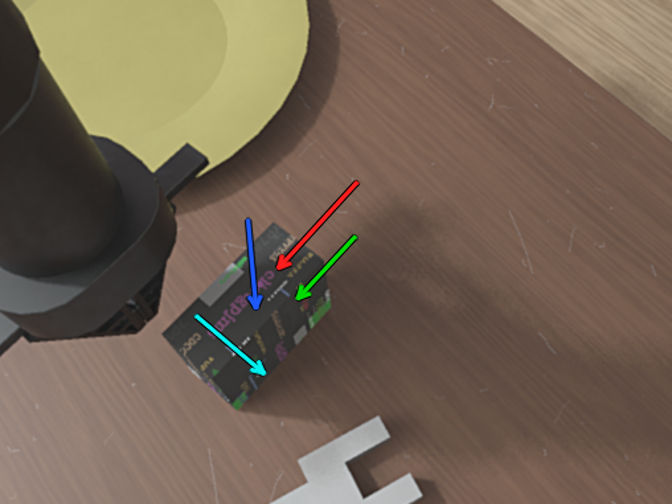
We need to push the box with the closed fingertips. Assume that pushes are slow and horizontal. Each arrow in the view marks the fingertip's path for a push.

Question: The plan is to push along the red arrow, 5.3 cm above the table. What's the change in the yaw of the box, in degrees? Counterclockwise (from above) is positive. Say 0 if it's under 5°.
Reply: 0
